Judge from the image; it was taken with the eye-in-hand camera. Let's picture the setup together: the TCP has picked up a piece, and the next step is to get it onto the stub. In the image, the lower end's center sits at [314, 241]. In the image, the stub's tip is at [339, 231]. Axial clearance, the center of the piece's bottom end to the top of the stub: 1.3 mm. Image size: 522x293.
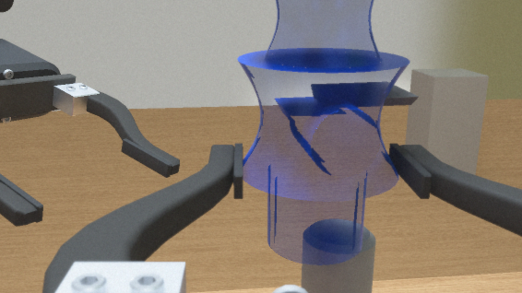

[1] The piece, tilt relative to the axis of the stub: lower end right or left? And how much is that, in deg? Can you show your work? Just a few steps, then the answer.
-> Lower end at [314, 241]
50 mm back along its center line: [320, 79]
If it were straight, that would be at [321, 78]
The difference has a component of 0.1 px left
At about 3.64 px/mm, that's 0.1 / 3.64 = 0.0 mm
Its rear end leans asin(0.0 / 50) = 0° that way
Final answer: 0 degrees

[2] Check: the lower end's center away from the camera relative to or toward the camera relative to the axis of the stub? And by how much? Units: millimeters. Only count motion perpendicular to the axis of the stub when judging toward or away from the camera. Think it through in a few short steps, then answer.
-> Lower end at [314, 241], stub at [339, 231]
Gap along the axis ≈ 1.3 mm
Pushed straight on, it lands at [313, 245]
Its miss has a component of 15.8 px toward the camera
Scale that way ≈ 1.41 px/mm
Offset = 15.8 / 1.41 = 11.2 mm
Final answer: toward, 11.2 mm

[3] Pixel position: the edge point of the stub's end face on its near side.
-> [339, 244]

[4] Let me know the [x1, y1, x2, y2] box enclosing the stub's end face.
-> [309, 218, 369, 245]

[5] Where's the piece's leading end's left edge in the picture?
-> [267, 237]

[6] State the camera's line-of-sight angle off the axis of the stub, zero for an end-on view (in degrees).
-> 65 degrees

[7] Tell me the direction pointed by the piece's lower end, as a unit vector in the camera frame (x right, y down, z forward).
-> [0.01, 0.95, 0.31]

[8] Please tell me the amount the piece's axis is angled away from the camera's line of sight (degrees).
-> 62 degrees

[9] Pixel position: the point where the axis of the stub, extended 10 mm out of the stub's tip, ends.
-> [340, 202]

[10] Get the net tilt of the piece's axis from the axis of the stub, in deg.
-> 1 degree
